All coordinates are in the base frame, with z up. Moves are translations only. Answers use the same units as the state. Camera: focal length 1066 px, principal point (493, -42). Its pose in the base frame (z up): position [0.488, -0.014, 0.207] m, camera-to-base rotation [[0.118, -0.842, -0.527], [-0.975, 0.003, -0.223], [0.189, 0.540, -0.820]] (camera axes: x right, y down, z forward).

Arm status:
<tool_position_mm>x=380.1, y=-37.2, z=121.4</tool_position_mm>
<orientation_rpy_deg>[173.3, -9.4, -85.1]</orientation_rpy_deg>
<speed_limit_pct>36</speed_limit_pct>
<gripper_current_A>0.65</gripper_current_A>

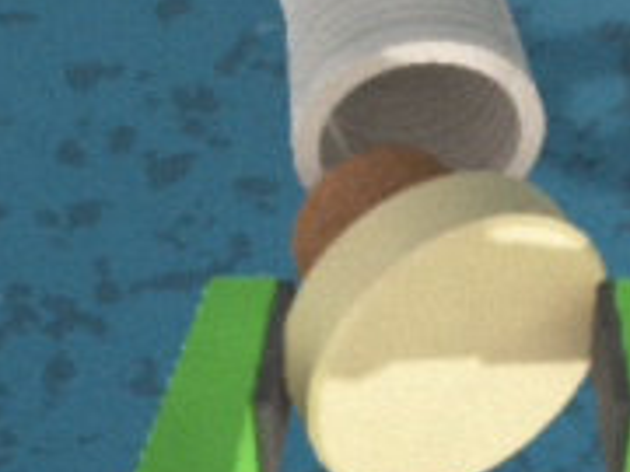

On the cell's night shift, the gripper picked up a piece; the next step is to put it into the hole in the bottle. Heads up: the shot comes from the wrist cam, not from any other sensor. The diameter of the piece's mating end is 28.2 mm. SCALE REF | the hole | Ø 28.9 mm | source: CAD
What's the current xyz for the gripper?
x=380.1, y=-37.2, z=121.4
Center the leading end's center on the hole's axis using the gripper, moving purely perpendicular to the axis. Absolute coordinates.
x=388.5, y=-44.0, z=121.4
